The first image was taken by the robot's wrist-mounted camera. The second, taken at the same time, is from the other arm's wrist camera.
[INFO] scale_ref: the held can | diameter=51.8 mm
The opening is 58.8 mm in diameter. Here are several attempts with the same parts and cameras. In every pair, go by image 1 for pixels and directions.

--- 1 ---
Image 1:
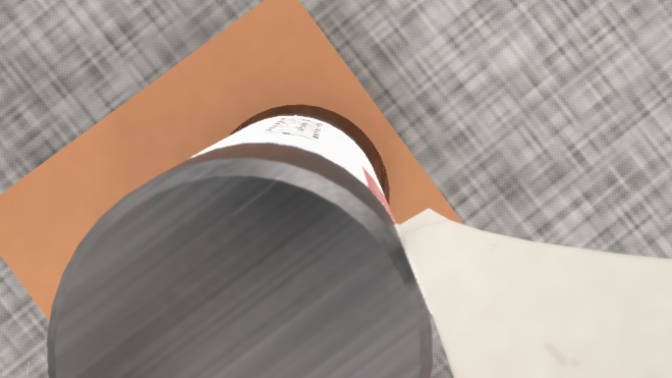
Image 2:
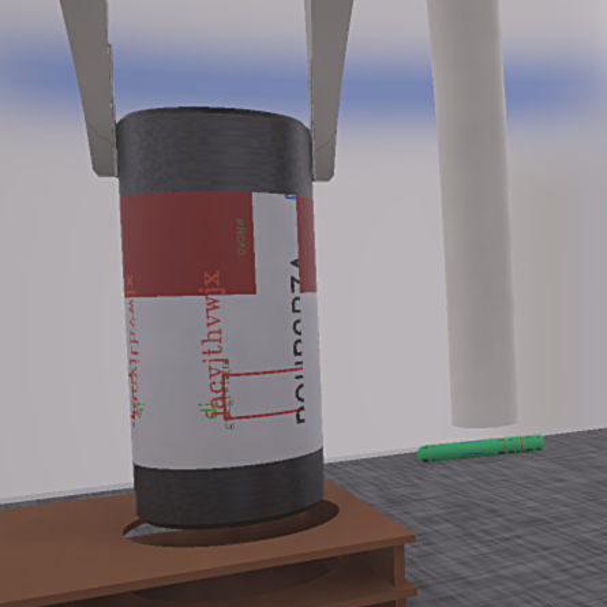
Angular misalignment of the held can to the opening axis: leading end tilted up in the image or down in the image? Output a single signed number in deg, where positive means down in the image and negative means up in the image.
0
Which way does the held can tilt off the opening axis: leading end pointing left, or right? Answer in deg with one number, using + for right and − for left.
0
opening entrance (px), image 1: (297, 196)
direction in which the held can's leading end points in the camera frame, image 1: [0.00, -0.01, 1.00]

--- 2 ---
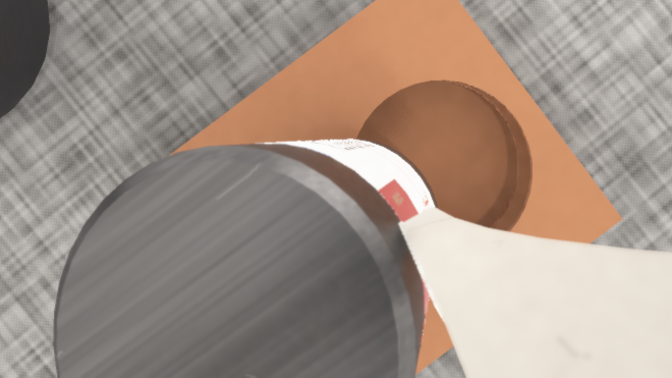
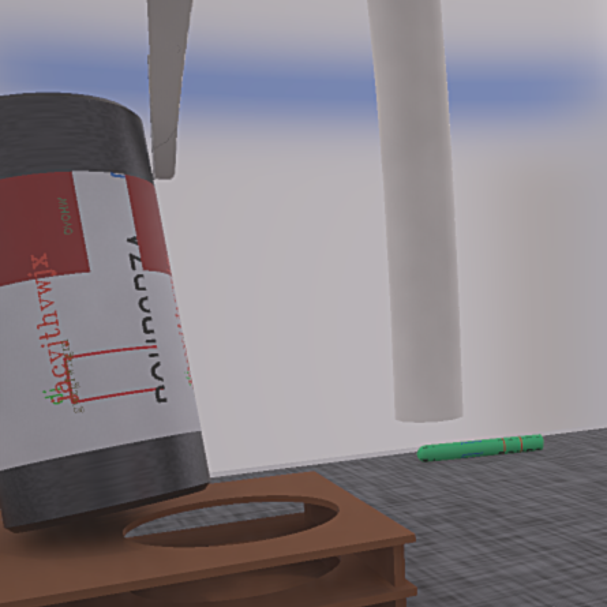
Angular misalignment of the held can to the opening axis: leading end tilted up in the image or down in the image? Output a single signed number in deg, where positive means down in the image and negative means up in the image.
4
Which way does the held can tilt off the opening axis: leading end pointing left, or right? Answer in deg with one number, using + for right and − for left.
11
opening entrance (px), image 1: (441, 171)
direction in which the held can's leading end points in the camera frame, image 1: [0.19, 0.08, 0.98]

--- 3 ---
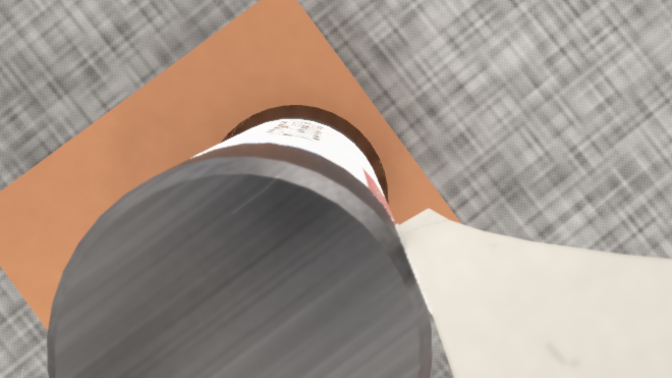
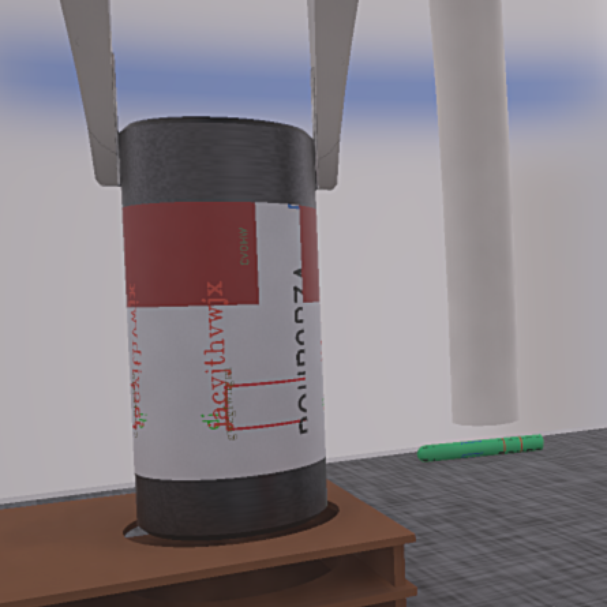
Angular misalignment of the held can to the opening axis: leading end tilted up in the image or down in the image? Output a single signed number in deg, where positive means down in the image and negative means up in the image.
0
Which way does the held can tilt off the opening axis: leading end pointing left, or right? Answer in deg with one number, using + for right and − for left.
0
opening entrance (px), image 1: (295, 198)
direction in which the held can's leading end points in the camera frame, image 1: [0.00, 0.00, 1.00]
